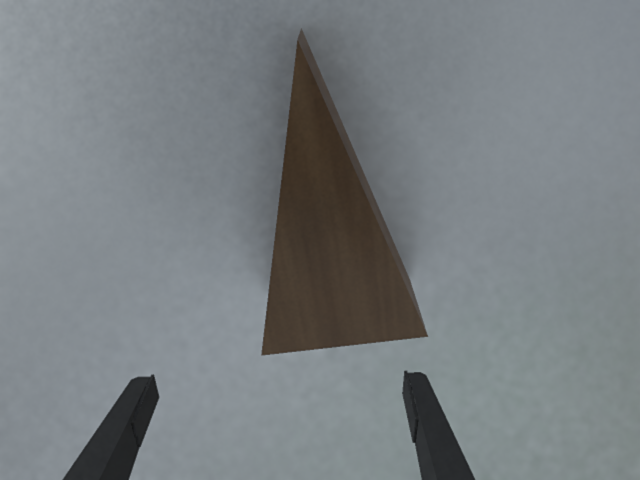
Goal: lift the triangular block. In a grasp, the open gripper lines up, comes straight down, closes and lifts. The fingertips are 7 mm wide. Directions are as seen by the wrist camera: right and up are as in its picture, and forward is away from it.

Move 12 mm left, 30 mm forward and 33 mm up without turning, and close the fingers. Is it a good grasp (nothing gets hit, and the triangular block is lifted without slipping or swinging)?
No

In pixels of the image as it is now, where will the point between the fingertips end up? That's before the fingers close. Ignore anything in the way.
[248, 244]

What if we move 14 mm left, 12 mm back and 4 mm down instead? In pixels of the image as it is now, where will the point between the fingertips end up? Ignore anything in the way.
[211, 419]

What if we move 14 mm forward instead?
[284, 367]
